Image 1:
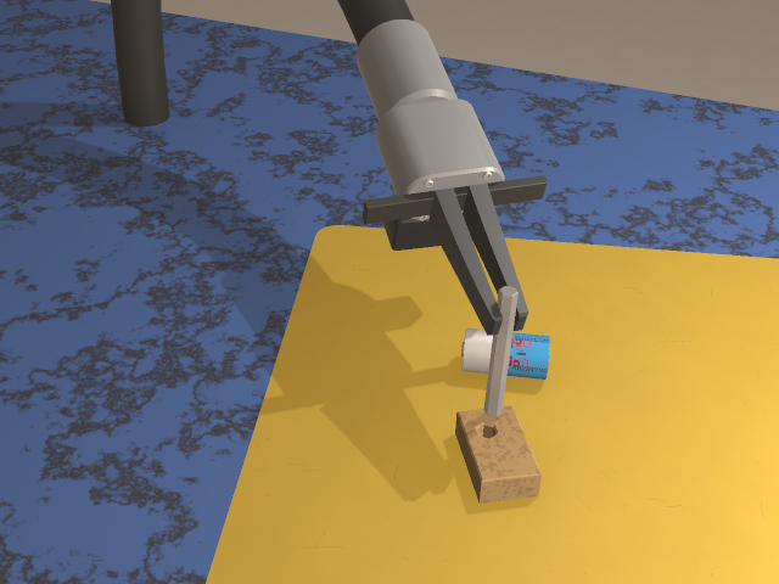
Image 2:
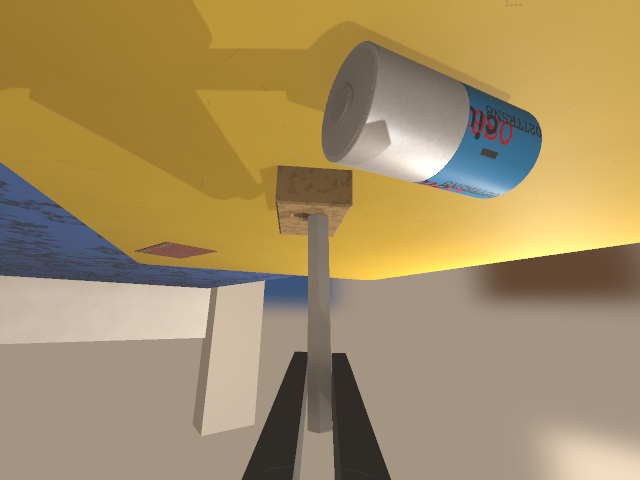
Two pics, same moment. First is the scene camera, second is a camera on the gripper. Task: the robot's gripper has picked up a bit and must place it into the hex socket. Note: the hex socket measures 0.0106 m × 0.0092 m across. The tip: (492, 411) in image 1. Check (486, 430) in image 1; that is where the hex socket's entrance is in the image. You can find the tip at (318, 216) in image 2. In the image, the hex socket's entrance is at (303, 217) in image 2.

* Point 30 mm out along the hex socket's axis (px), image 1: (490, 388)
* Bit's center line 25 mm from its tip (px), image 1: (497, 375)
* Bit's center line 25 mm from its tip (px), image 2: (318, 274)
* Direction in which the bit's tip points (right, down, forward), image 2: [-0.01, -0.96, 0.28]
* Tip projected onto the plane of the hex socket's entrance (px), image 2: (318, 210)
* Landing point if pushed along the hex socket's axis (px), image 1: (492, 415)

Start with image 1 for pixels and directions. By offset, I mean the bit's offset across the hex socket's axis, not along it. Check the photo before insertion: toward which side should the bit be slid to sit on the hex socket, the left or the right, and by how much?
The left, 2.3 mm

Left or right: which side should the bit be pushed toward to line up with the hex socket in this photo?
left

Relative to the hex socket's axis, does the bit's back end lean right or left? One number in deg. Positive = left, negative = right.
-1

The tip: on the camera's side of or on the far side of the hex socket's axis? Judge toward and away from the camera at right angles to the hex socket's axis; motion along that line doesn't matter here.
Far side

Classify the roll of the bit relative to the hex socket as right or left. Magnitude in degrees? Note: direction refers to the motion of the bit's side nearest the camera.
Right, 6°

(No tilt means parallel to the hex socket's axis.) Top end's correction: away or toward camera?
toward

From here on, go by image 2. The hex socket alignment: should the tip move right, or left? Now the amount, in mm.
Left, 6.8 mm

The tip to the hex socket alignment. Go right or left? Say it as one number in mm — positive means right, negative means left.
-6.8
